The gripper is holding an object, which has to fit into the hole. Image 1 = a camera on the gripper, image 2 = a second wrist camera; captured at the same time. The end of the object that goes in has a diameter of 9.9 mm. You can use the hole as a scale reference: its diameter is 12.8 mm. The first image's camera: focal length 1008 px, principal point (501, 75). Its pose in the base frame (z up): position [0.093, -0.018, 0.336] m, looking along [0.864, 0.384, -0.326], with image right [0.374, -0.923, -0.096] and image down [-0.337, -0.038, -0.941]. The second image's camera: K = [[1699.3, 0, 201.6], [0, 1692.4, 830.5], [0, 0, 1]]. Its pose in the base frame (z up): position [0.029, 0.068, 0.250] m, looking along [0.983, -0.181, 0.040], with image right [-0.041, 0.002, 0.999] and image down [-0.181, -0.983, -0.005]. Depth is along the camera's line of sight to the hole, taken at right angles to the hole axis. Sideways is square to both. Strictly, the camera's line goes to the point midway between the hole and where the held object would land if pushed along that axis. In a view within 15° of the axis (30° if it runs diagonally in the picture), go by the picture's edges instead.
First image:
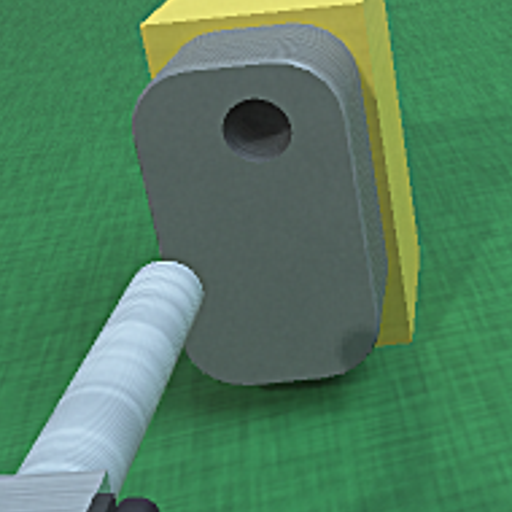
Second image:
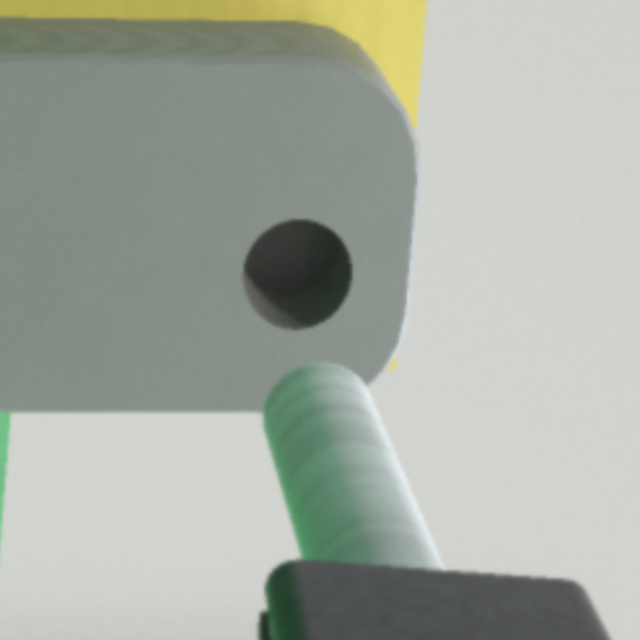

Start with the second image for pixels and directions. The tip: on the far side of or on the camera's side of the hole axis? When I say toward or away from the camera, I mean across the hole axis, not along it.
camera's side
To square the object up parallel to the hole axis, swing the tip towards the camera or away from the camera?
away
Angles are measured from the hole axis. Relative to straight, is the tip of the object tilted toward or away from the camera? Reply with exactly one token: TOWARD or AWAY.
TOWARD
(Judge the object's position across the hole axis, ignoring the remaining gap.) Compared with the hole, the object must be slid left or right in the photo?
Right
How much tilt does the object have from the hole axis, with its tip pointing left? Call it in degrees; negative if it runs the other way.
2
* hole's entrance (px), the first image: (257, 131)
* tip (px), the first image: (166, 293)
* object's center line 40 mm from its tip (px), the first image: (70, 481)
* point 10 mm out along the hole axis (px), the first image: (246, 152)
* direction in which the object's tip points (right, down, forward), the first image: [-0.08, -0.26, 0.96]
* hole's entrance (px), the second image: (297, 275)
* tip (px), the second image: (317, 415)
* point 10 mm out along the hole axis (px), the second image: (305, 301)
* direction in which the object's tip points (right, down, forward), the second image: [-0.09, -0.60, 0.79]
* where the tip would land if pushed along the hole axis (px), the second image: (275, 250)
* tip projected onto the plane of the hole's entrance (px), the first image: (244, 146)
